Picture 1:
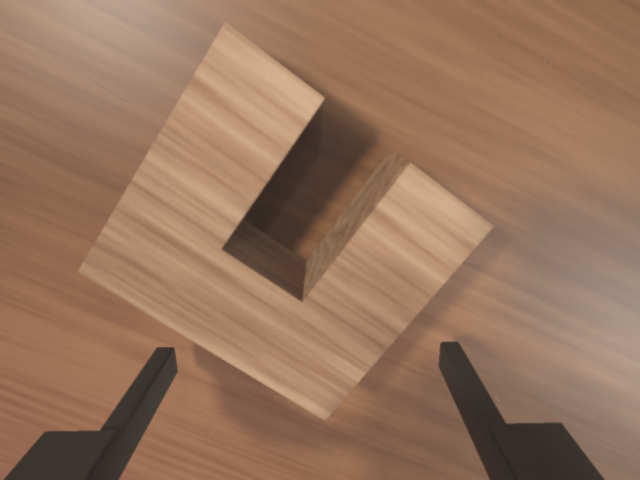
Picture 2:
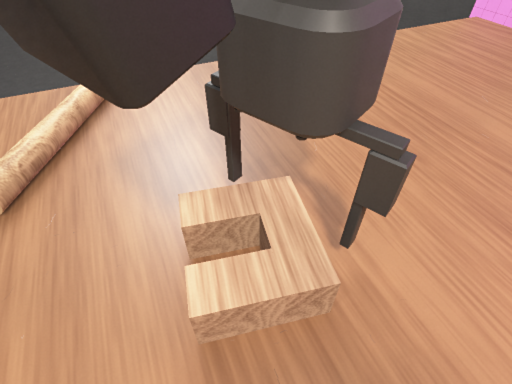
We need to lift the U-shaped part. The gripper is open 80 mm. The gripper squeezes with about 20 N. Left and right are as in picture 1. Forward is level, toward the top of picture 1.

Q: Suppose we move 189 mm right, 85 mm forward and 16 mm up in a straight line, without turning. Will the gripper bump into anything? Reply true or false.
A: true
